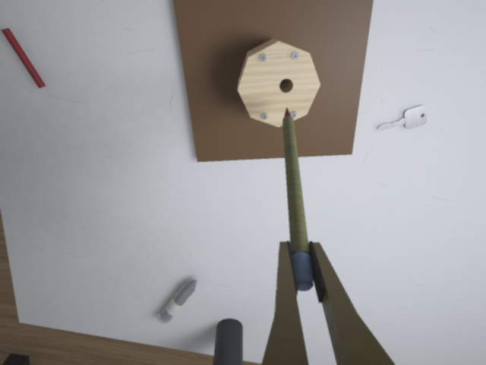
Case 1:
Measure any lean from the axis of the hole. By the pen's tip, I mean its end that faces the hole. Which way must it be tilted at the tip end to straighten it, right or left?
left
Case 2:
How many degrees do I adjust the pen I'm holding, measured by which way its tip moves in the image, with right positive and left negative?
-3°
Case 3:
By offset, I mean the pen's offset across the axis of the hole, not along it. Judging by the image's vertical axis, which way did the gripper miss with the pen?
Down
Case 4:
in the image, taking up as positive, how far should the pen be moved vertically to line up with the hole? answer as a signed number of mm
+12.8 mm
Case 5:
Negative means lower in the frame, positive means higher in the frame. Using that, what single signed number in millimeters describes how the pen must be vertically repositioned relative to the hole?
+12.8 mm
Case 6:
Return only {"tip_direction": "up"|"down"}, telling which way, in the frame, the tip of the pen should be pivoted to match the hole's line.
{"tip_direction": "down"}
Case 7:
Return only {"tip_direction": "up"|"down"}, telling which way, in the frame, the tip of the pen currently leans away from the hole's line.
{"tip_direction": "up"}
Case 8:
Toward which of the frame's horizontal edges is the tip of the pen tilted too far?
Toward the top edge
